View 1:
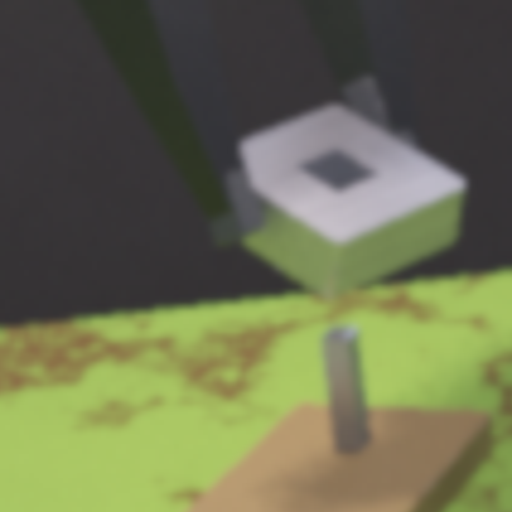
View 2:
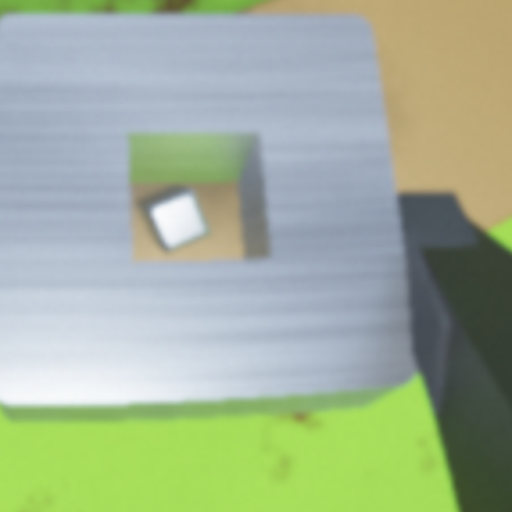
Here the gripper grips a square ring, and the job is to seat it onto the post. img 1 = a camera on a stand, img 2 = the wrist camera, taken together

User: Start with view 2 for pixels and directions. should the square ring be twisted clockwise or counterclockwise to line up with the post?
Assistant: counterclockwise
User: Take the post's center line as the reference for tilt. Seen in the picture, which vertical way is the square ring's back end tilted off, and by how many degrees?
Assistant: Up, 21°
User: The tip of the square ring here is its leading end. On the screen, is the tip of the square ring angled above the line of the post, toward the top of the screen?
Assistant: No
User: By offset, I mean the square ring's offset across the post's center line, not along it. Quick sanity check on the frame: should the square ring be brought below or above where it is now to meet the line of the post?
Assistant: Above
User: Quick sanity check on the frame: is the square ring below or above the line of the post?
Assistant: Below
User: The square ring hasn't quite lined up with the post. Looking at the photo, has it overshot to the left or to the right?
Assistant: It has overshot to the left.
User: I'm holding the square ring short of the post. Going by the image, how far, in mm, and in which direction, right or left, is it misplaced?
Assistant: 2 mm, left
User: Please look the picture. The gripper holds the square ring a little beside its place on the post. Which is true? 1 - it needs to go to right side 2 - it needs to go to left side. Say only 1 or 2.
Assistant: 1
